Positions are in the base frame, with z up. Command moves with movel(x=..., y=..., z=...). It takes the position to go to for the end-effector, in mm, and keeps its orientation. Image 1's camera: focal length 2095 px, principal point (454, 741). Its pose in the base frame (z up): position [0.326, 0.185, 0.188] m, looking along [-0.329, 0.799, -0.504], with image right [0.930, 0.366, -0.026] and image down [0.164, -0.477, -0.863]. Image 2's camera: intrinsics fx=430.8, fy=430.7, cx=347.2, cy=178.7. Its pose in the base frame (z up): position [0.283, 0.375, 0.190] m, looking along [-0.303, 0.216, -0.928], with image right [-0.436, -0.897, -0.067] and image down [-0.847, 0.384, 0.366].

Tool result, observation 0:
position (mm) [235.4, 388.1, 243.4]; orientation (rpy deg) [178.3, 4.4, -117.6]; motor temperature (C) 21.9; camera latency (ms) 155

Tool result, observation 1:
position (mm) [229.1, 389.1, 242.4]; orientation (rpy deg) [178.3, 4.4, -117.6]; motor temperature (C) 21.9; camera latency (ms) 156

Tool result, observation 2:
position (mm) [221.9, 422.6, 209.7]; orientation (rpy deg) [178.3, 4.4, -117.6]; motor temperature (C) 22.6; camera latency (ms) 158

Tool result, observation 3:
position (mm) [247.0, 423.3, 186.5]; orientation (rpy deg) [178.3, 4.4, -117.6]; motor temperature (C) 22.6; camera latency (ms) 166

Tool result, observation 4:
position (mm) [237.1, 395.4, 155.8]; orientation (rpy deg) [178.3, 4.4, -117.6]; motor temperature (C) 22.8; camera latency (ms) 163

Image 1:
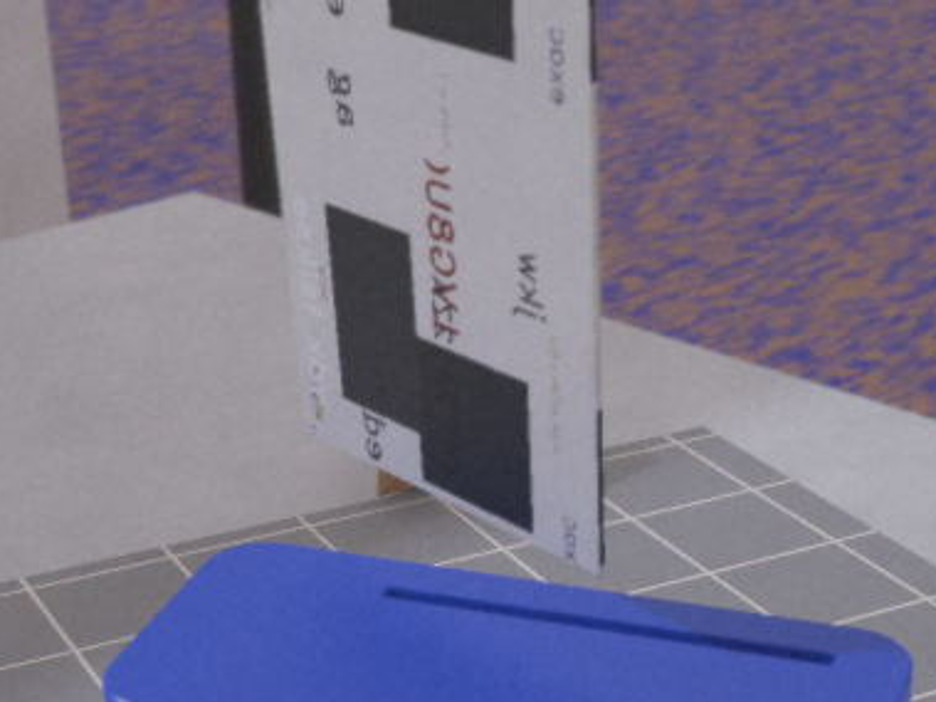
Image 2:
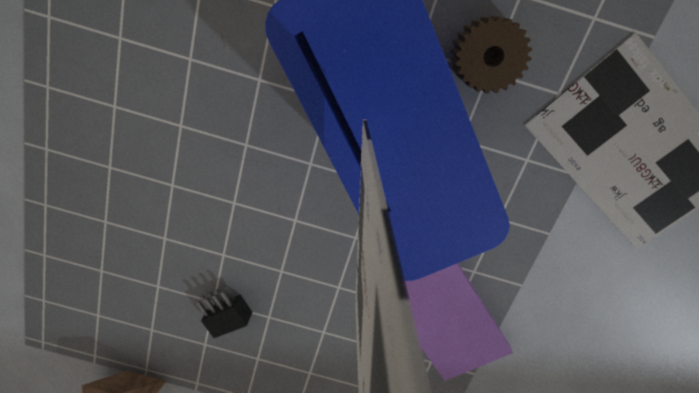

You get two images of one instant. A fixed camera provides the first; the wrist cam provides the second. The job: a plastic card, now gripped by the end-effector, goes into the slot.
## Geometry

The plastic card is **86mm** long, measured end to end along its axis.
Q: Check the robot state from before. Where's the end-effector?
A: [237.1, 395.4, 155.8]
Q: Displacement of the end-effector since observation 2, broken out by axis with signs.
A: [15.2, -27.2, -53.9]
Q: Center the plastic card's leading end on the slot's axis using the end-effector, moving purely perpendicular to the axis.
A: movel(x=258.6, y=389.3, z=155.3)
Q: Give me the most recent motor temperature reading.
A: 22.8 C
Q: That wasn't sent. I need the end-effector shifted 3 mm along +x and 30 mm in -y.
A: movel(x=240.1, y=365.4, z=155.8)
